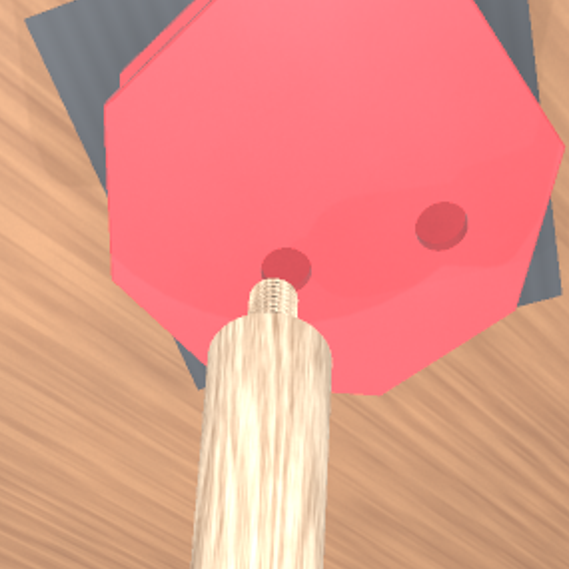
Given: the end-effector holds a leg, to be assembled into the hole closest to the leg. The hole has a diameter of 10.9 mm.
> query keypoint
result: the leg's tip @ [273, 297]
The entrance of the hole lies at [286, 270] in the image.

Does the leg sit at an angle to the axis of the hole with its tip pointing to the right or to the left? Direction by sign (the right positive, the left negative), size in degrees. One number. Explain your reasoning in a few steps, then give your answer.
Tip at [273, 297]
50 mm back along its center line: [262, 485]
If it were straight, that would be at [271, 464]
The difference has a component of 9.9 px to the left
At about 6.5 px/mm, that's 9.9 / 6.5 = 1.5 mm
Its rear end leans asin(1.5 / 50) = 2° that way, so its tip points to the right
Final answer: 2

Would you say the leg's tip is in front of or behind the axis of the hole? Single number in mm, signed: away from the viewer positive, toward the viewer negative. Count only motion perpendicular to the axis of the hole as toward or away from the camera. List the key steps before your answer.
Tip at [273, 297], hole at [286, 270]
Gap along the axis ≈ 12.1 mm
Pushed straight in, it lands at [274, 268]
Its miss has a component of 2.2 px toward the viewer
Scale that way ≈ 4.24 px/mm
Offset = 2.2 / 4.24 = 0.5 mm
Final answer: -0.5

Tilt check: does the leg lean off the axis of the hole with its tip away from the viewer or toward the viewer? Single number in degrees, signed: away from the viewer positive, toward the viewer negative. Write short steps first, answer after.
Tip at [273, 297]
50 mm back along its center line: [262, 485]
If it were straight, that would be at [271, 464]
The difference has a component of 22.3 px away from the viewer
At about 4.81 px/mm, that's 22.3 / 4.81 = 4.6 mm
Its rear end leans asin(4.6 / 50) = 5° that way, so its tip points toward the viewer
Final answer: -5

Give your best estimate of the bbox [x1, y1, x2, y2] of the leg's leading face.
[249, 277, 297, 316]

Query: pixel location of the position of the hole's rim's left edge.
[260, 270]

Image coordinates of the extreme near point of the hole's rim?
[286, 247]

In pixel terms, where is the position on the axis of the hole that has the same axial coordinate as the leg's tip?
[286, 299]

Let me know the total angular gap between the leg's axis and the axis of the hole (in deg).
6°
